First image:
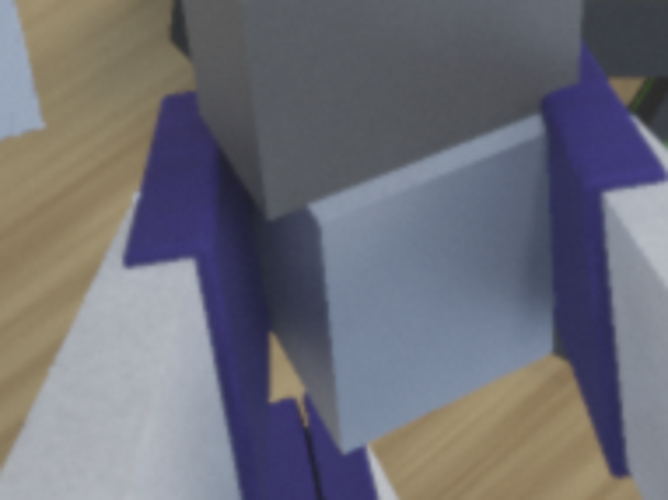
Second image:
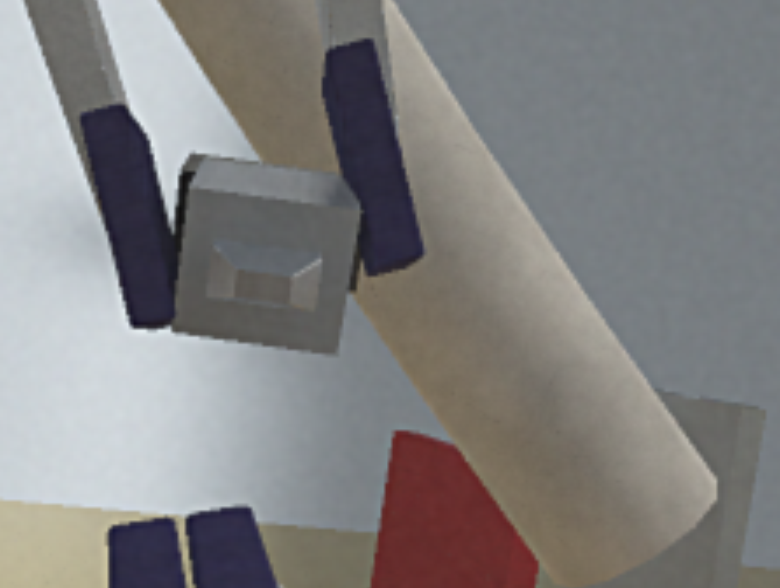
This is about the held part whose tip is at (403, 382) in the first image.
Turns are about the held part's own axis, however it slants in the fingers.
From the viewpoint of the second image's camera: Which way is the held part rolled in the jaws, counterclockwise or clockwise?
Clockwise

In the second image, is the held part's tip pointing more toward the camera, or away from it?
Toward

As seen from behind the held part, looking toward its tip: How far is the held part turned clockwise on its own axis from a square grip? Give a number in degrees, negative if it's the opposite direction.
-22
